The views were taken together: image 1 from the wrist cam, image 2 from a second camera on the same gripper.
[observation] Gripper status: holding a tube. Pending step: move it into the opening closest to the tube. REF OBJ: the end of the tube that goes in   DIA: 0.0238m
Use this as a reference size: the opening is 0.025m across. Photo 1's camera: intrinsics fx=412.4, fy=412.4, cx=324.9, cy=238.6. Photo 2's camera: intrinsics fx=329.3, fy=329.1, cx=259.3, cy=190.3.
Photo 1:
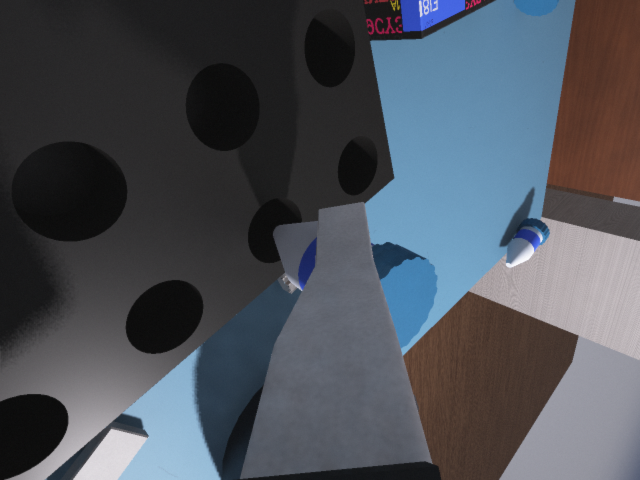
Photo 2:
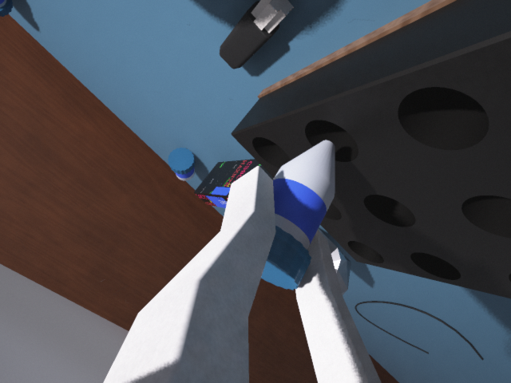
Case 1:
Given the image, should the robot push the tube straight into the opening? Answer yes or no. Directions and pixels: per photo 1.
No. Swing the tube's rear end 5° up in the image and 4° away from the camera, pivoting on its tip. Then slide it straight in.
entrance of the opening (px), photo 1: (276, 231)
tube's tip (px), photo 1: (280, 232)
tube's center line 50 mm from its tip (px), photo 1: (376, 293)
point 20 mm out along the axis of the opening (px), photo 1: (313, 247)
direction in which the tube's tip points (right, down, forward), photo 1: [-0.61, -0.35, 0.71]
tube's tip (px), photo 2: (328, 145)
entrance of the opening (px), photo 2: (330, 142)
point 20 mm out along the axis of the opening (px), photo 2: (306, 177)
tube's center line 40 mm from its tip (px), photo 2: (284, 222)
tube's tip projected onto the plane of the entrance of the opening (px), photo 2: (330, 141)
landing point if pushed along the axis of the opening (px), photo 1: (276, 231)
